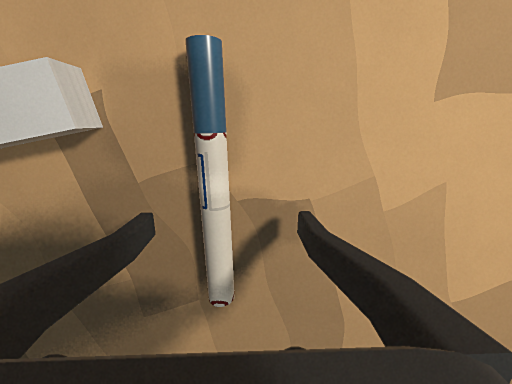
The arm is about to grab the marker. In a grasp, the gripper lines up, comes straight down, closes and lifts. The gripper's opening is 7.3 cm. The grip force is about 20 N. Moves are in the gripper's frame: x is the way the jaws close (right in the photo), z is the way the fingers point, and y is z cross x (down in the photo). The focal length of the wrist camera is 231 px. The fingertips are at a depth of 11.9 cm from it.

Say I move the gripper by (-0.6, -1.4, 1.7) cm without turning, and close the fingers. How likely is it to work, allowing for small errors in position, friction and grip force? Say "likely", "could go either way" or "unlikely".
likely
